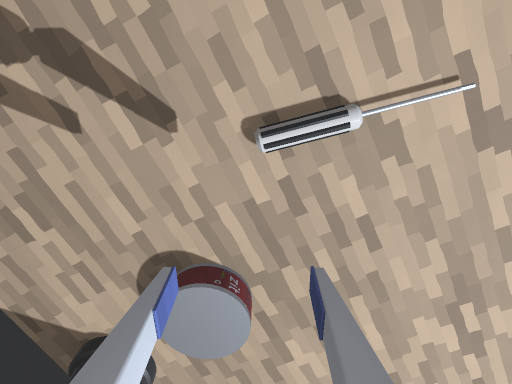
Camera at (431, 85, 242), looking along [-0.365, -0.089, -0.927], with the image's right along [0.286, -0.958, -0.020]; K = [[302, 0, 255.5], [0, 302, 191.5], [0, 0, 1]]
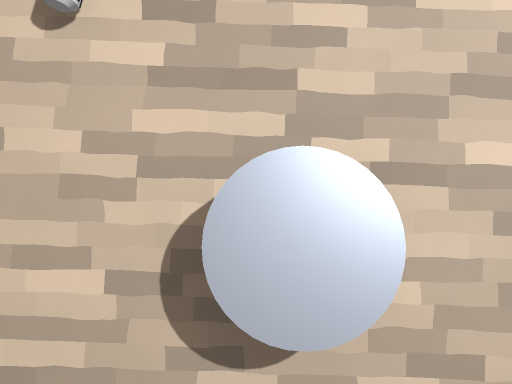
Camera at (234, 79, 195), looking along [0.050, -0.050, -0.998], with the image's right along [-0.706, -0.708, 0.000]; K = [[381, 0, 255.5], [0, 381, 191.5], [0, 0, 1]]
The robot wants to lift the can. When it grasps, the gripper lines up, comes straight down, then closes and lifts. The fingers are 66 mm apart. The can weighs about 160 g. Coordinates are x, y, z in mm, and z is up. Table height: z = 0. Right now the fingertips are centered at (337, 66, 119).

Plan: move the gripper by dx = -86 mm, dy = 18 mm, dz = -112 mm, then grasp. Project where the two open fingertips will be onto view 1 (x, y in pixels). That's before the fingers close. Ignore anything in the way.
(172, 268) and (242, 268)

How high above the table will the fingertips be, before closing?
6 mm

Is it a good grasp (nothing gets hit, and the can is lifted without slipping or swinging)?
No.

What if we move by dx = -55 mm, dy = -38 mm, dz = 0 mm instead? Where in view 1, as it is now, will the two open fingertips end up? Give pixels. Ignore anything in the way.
(224, 368) and (339, 369)

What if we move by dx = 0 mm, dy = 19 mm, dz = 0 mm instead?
(139, 268) and (272, 268)

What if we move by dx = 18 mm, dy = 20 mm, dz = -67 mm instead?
(179, 187) and (276, 186)

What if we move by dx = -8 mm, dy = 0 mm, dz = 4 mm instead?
(172, 295) and (305, 296)
